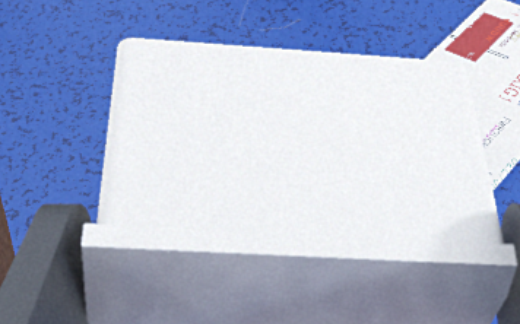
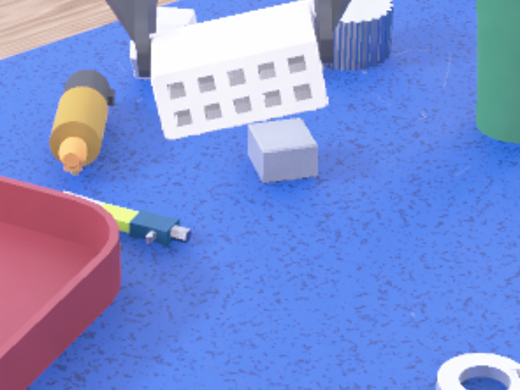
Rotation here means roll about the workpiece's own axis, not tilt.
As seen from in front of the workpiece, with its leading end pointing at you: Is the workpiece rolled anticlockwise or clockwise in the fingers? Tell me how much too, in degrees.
Anticlockwise, 8°
